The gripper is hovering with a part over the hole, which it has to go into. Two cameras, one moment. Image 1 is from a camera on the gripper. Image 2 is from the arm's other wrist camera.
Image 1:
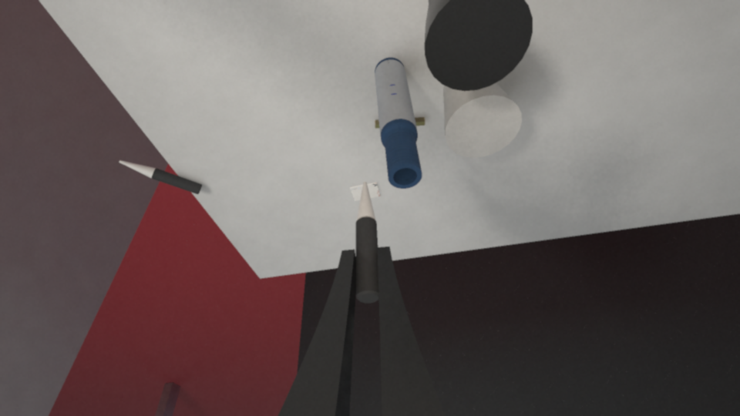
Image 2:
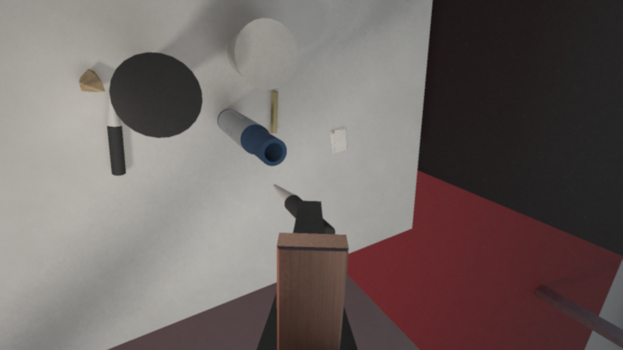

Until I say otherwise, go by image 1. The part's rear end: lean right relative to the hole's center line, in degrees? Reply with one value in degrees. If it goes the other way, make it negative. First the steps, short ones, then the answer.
Leading end at x=365, y=183
50 mm back along its center line: x=366, y=250
If it were straight, that would be at x=367, y=249
The difference has a component of 1.0 px left
At about 1.89 px/mm, that's 1.0 / 1.89 = 0.5 mm
Its rear end leans asin(0.5 / 50) = 1° that way, so its leading end points right
Final answer: -1
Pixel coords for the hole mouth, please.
x=405, y=176
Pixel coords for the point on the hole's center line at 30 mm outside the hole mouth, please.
x=410, y=213
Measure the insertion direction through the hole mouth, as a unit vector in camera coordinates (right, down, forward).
[-0.04, -0.75, 0.66]
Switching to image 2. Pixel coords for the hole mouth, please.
x=273, y=152
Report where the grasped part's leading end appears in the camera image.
x=274, y=185
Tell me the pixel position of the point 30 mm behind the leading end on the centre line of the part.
x=291, y=201
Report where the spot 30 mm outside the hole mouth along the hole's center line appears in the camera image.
x=290, y=164
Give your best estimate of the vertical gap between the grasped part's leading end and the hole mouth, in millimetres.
3.4 mm
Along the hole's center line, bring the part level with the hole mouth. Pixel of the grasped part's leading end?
x=272, y=183
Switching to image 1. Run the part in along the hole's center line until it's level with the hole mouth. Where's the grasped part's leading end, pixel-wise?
x=364, y=179
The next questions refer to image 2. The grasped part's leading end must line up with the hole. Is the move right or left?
Right
